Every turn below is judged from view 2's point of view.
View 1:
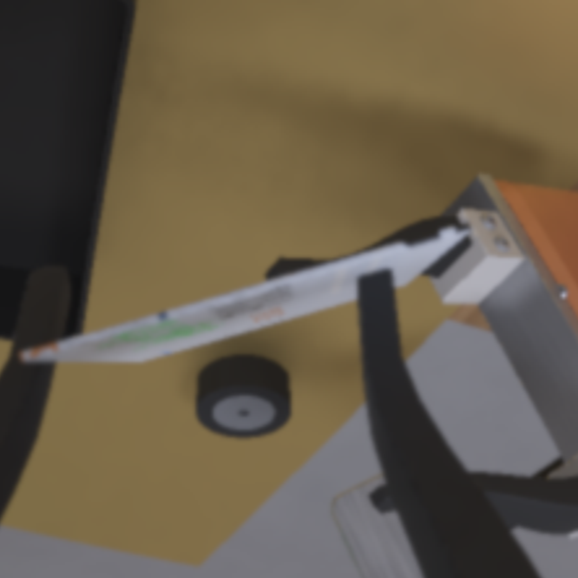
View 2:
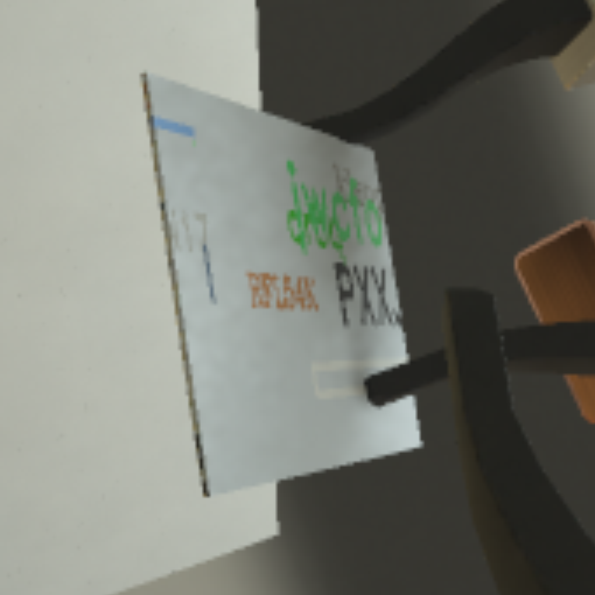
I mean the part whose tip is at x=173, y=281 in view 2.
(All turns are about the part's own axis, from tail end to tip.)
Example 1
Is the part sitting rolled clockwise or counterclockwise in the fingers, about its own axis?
clockwise
